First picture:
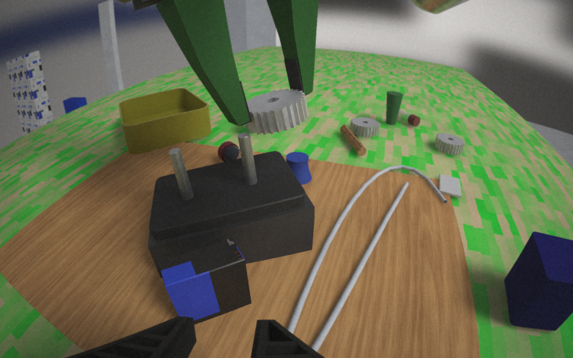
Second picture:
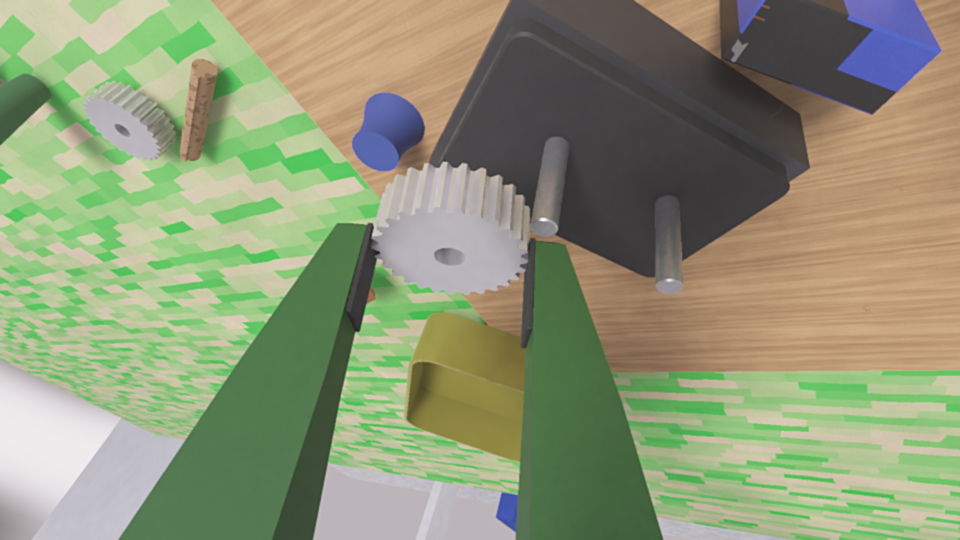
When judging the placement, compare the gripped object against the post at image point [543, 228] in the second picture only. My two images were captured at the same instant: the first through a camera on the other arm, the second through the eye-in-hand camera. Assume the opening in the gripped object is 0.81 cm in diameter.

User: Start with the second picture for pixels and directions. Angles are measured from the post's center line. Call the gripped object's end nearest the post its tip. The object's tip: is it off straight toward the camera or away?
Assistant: Toward, by 3°.
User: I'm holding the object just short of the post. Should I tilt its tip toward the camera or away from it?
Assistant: Away from the camera.
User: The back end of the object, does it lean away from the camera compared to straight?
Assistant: Yes
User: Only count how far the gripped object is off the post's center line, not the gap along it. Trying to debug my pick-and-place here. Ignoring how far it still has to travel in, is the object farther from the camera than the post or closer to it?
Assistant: Closer
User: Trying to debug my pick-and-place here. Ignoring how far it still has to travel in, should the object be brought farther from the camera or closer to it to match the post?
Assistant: Farther
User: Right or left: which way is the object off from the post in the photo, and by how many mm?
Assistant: Left, 23.7 mm
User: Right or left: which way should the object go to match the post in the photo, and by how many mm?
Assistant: Right, 23.7 mm
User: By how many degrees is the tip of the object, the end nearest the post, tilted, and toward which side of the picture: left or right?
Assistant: 7° to the left
